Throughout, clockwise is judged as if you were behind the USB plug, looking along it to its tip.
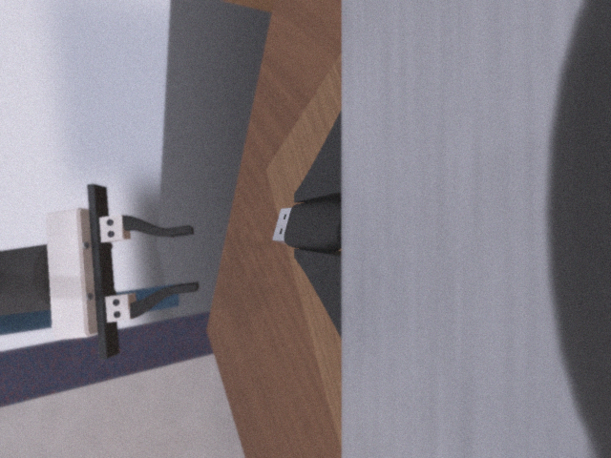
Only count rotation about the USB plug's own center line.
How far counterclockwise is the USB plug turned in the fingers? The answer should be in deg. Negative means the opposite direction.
-16.7

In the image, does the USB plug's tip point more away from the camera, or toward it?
away
